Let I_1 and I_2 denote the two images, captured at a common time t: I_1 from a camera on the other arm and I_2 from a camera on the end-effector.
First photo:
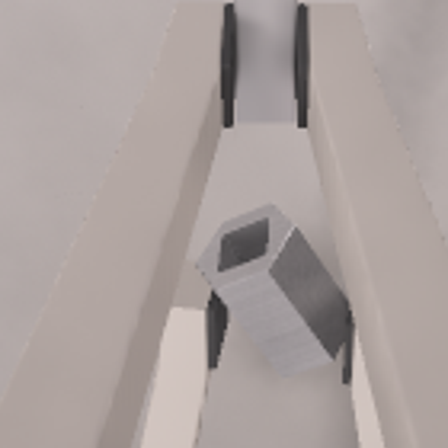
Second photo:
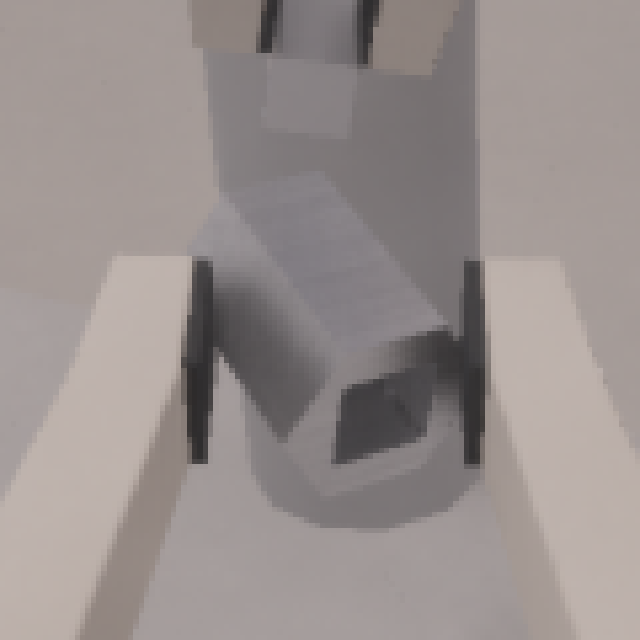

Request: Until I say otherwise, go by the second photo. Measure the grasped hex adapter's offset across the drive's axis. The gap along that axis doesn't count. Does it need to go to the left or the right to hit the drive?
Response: right
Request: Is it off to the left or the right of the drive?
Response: left
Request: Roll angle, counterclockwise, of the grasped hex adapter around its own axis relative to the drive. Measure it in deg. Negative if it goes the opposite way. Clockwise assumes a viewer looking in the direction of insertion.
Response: +2.1
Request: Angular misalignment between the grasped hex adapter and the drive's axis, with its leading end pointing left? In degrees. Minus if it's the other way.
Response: +29.1
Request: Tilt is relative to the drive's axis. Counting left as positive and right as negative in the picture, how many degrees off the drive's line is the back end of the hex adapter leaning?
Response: -29.1°
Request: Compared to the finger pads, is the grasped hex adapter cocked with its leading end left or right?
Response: Left
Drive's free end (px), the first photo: x=266, y=106
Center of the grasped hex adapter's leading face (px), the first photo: x=243, y=244
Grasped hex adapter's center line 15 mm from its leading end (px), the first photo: x=284, y=300
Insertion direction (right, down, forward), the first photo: [0.01, -0.87, -0.50]
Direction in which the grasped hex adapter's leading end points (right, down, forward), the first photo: [-0.48, -0.76, -0.44]
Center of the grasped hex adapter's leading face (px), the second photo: x=263, y=252
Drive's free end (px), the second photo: x=310, y=98
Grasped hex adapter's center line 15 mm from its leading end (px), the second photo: x=336, y=348
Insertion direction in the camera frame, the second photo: [0.00, -0.64, 0.77]
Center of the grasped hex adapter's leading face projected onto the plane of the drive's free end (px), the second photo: x=276, y=92
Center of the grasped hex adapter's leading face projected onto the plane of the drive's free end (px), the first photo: x=242, y=107
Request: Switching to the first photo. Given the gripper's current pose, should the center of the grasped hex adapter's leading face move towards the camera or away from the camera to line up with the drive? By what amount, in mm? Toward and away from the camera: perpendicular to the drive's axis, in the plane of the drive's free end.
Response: 0.1 mm away
